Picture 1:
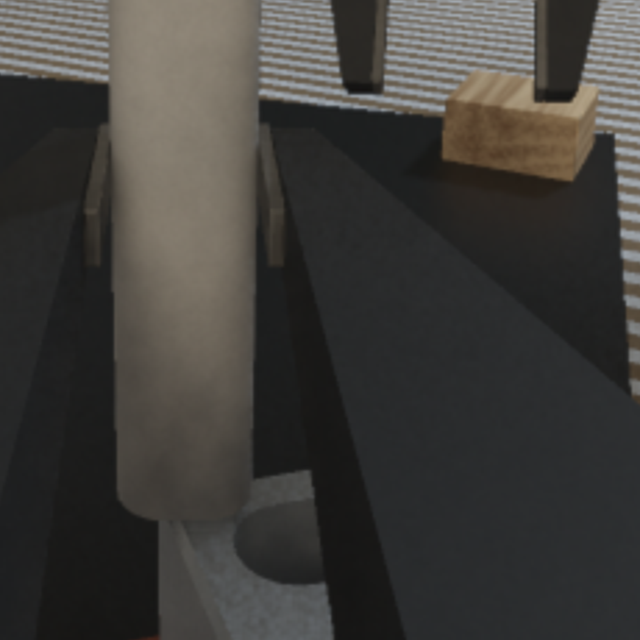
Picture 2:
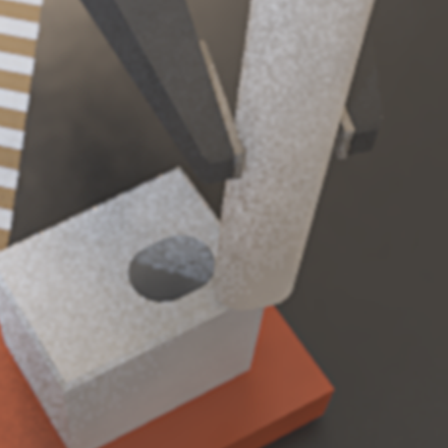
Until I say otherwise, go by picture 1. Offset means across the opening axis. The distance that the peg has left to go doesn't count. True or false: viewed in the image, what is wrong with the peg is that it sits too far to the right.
False

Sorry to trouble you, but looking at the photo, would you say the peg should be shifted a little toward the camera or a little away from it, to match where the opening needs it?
toward

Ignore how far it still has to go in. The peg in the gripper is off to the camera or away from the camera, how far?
Away from the camera, 8 mm.

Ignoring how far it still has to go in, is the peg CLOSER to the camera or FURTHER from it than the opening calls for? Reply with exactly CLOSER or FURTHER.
FURTHER

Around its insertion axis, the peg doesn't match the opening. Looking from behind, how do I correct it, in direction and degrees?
Counter-clockwise by 16°

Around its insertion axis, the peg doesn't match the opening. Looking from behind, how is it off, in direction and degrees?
Clockwise by 16°
